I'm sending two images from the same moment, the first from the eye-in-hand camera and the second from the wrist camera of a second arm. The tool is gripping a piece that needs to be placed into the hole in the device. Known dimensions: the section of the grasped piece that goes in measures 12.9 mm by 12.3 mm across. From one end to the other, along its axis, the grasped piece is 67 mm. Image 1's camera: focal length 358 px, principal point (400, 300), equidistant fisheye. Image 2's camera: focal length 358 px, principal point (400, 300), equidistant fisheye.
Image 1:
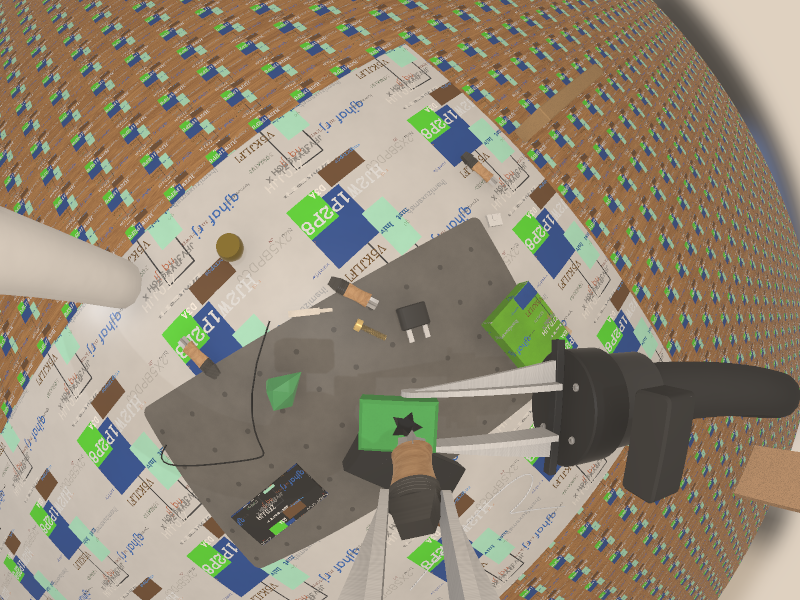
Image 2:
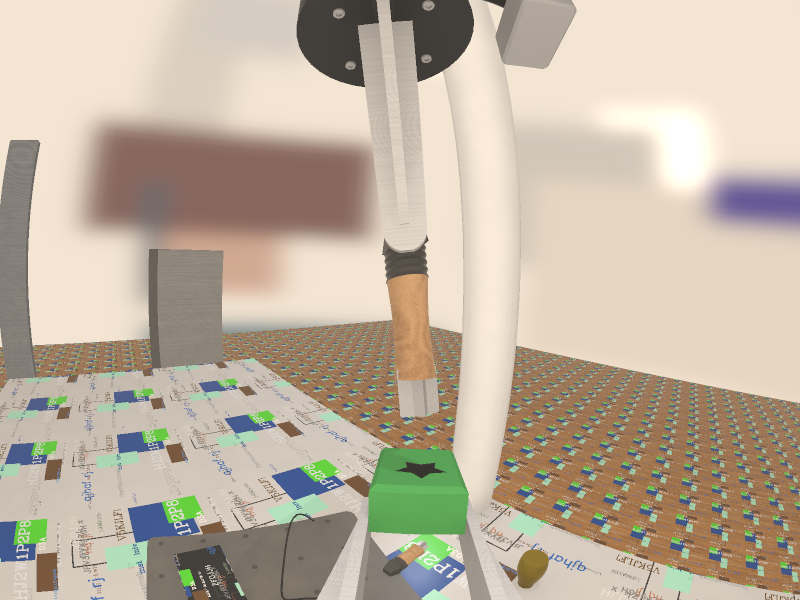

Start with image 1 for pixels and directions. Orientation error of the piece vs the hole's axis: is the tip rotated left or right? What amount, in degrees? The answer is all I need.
0.6° right
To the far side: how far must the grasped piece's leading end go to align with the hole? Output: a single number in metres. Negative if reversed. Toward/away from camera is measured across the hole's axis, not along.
-0.002
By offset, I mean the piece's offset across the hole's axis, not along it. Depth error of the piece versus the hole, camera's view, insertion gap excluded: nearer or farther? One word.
farther
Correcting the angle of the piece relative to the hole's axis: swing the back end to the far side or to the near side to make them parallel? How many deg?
6.9° to the near side
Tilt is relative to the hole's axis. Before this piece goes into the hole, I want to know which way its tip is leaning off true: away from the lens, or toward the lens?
Toward the lens
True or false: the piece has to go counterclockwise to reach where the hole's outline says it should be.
False.
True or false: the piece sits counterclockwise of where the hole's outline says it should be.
True.
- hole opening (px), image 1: (406, 426)
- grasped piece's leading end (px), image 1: (411, 441)
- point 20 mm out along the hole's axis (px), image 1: (406, 438)
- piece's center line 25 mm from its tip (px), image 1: (412, 467)
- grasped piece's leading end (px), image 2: (418, 413)
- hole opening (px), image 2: (420, 469)
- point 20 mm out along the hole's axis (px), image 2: (423, 411)
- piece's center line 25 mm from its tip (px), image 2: (411, 335)
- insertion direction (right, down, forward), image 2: [-0.04, 0.99, -0.12]
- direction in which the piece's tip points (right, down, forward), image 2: [0.08, 0.99, -0.12]
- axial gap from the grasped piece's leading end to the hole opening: 0.020 m
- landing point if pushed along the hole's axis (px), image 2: (415, 471)
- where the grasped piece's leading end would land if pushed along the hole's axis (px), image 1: (410, 430)
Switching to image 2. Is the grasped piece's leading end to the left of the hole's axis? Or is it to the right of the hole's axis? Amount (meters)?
0.002 m left
